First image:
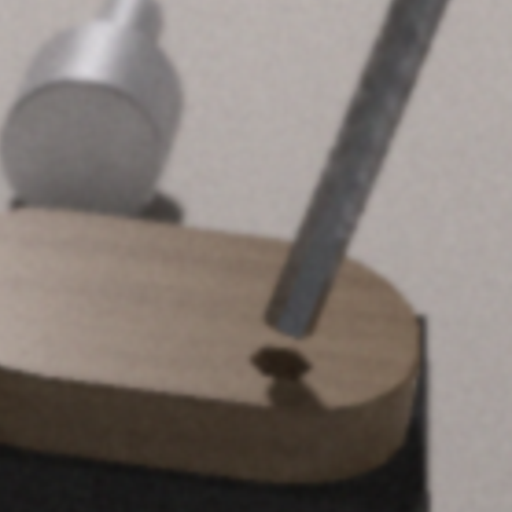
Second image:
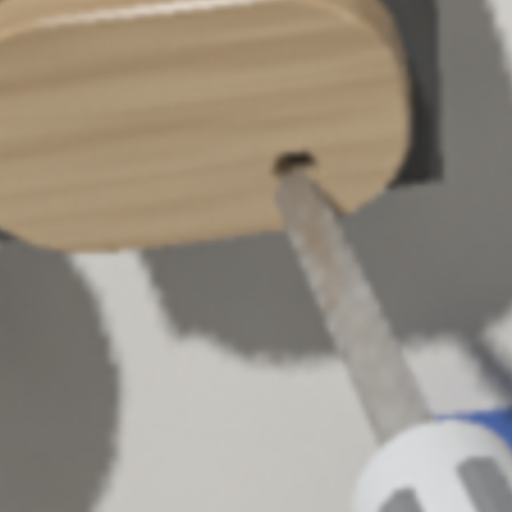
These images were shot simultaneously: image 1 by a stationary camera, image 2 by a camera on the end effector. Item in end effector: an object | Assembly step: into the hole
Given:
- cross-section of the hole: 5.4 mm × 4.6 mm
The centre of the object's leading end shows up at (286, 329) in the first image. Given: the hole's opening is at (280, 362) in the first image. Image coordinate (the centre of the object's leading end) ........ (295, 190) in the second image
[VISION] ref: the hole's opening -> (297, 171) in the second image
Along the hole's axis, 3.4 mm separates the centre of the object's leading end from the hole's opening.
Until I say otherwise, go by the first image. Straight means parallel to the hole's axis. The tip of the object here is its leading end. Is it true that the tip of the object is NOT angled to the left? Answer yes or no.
no

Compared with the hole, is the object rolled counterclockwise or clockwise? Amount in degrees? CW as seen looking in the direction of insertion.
Can't tell exactly from this view: somewhere between 16.0° clockwise and 14.0° counterclockwise. A closer look or another angle would help.

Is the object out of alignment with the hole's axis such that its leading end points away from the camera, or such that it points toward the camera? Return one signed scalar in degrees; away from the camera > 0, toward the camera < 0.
-16.2

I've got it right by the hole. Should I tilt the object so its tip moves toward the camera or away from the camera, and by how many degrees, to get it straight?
Tip away from the camera, 16.2°
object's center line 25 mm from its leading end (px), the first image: (391, 70)
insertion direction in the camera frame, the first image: [-0.06, 0.87, 0.50]
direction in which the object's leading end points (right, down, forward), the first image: [-0.32, 0.91, 0.27]
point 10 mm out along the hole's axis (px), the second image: (293, 231)
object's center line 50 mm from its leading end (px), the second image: (391, 397)
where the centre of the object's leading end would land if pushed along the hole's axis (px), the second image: (296, 170)
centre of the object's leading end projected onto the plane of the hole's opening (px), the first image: (280, 362)
